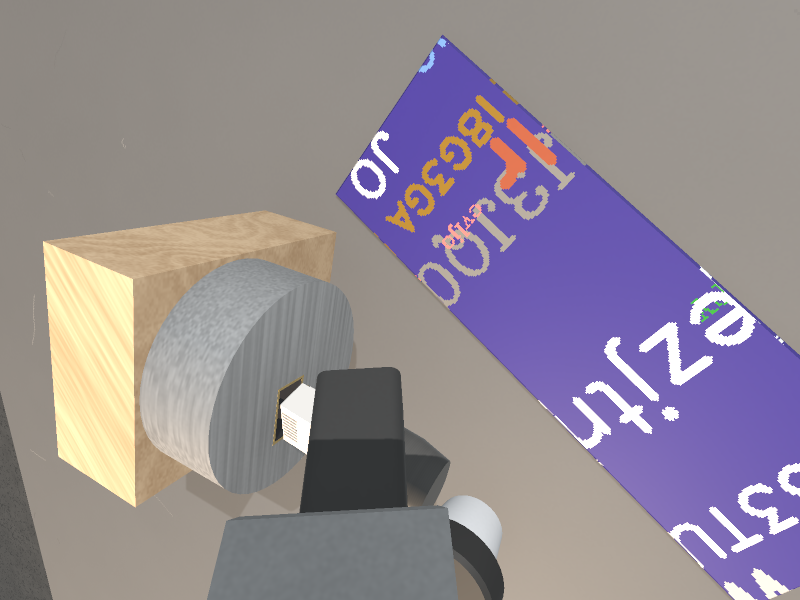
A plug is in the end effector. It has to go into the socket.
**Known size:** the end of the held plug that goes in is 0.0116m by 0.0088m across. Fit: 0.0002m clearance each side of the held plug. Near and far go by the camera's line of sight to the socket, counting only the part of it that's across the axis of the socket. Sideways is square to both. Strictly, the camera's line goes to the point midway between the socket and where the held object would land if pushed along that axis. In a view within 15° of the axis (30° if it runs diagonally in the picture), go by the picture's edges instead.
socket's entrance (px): (288, 409)
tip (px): (292, 411)
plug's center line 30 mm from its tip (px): (419, 489)
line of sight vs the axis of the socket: 61.2 deg
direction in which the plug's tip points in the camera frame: [-0.85, -0.41, 0.34]
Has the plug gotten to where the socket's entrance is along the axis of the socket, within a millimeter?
yes
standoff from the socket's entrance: 0.9 mm
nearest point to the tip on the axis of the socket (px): (291, 411)
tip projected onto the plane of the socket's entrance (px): (288, 409)
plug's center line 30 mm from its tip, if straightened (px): (424, 474)
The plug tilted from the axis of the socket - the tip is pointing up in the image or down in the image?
up
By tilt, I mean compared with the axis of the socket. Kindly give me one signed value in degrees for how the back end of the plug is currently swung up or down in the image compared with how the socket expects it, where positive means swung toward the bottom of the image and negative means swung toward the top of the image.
+5.3°
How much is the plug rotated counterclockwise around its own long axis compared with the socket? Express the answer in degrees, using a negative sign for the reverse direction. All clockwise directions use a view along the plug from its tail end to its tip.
20.5
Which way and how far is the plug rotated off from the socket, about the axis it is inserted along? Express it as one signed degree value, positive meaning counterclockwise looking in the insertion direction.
+20.5°
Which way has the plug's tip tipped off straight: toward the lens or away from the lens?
Toward the lens, by 4.3°.
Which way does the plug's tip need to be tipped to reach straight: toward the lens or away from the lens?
Away from the lens, by 4.3°.
